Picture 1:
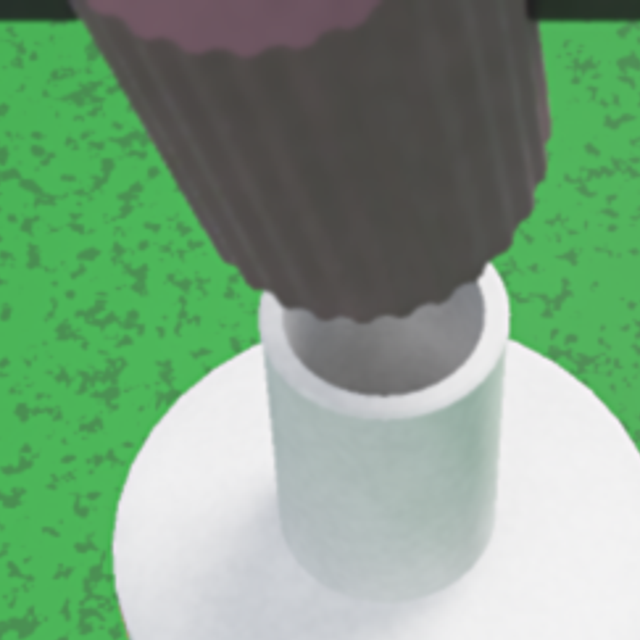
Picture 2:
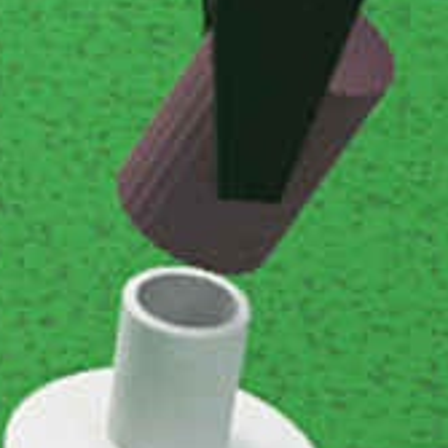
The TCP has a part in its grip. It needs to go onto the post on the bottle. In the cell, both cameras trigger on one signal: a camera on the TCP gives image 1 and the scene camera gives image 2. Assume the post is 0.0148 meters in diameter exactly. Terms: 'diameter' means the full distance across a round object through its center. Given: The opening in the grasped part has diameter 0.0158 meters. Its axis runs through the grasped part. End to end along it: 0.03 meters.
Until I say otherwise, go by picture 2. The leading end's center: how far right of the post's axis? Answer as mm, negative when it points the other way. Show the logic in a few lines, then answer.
Leading end at (192, 214), post at (186, 300)
Gap along the axis ≈ 12.7 mm
Pushed straight on, it lands at (179, 303)
Its miss has a component of 6.6 px left
Scale that way ≈ 8.65 px/mm
Offset = 6.6 / 8.65 = 0.8 mm
So: -0.8

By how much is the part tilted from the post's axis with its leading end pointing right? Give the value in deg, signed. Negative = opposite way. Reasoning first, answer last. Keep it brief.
Leading end at (192, 214)
10 mm back along its center line: (232, 155)
If it were straight, that would be at (203, 142)
The difference has a component of 31.1 px right
At about 8.9 px/mm, that's 31.1 / 8.9 = 3.5 mm
Its tail end leans asin(3.5 / 10) = 20° that way, so its leading end points left
So: -20

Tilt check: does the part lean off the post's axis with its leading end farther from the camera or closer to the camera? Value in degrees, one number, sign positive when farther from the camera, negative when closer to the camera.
5

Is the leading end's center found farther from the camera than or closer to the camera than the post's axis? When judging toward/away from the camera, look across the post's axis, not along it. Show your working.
Picture 2: leading end at (192, 214), post at (186, 300)
Picture 1: leading end at (365, 138), post at (383, 312)
Let g be the gap along the axis, d the offset away from picture 2's camera, and s the offset to the right in picture 2
s ≈ -0.8 mm
In picture 2 it looks 10.2 mm out along the axis: 0.84 g + 0.54 d = 10.2
In picture 1 it looks -0.8 mm across the axis (right is positive): 0.99 d - 0.13 s = -0.8
Solving: g = 12.7 mm, d = -0.9 mm
So: Closer
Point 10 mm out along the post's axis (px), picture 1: (381, 188)
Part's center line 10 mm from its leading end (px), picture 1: (334, 48)
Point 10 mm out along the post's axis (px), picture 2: (197, 230)
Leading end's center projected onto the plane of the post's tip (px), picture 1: (370, 300)

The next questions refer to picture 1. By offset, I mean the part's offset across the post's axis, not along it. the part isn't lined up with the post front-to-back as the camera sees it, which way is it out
back, away from the camera

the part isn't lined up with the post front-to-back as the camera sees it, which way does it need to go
forward, toward the camera

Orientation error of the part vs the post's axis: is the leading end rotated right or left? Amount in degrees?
8° right

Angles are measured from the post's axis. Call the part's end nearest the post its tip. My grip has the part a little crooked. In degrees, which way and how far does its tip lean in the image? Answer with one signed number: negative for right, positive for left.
-8°
